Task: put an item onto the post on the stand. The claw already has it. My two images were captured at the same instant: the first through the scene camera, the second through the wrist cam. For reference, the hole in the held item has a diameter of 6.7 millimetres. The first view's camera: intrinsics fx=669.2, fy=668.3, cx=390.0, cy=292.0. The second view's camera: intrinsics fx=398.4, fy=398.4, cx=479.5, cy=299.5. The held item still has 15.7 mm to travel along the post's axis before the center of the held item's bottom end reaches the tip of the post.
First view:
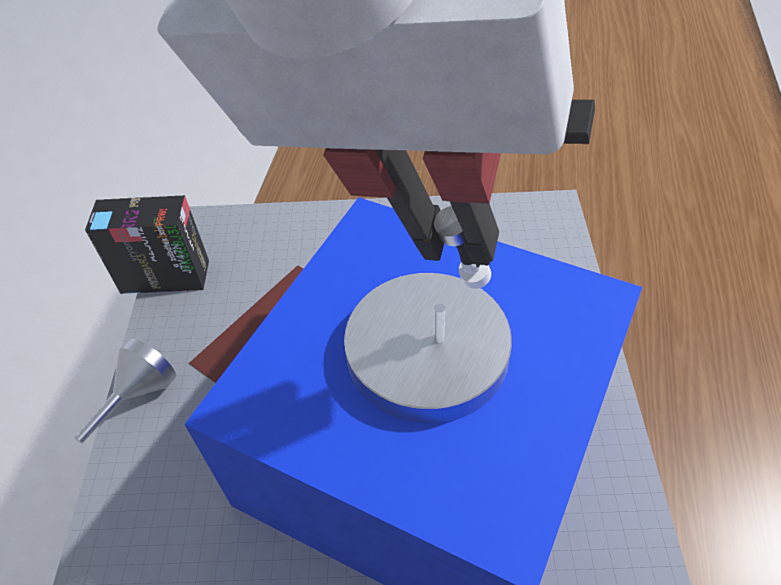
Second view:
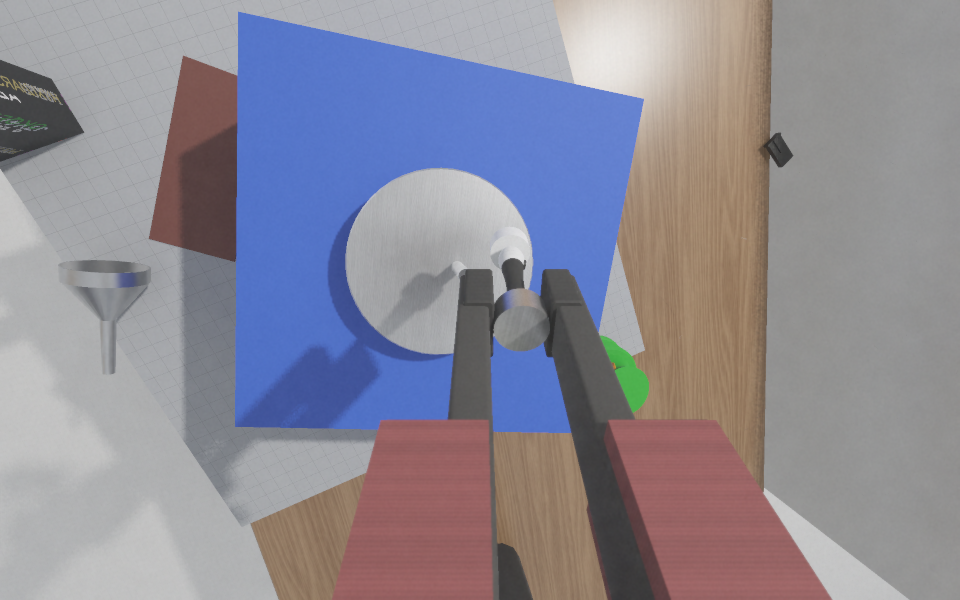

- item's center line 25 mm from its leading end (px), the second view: x=513, y=272
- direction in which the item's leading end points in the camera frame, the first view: [0.31, 0.40, 0.86]
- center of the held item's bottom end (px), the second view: x=508, y=244
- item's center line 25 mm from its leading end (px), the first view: x=466, y=255
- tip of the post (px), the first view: x=439, y=307
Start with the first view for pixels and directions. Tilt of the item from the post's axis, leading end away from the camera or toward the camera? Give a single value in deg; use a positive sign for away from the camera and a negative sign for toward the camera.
16
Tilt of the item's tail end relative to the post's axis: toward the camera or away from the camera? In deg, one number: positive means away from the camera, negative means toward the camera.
-16
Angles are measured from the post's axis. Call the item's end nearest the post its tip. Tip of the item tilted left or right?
Right
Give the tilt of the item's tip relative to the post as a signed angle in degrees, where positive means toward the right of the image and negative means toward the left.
+14°
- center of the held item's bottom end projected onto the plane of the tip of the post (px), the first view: x=475, y=294
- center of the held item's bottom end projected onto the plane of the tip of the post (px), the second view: x=500, y=241
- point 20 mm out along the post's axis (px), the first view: x=440, y=284
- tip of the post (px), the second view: x=465, y=275
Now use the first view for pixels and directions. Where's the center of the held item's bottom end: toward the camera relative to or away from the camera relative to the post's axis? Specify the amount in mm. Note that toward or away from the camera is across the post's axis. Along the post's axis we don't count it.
11 mm away
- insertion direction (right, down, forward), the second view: [-0.18, -0.22, 0.96]
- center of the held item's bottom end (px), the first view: x=476, y=275
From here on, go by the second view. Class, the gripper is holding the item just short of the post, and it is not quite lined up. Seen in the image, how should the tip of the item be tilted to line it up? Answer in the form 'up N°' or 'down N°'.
down 19°
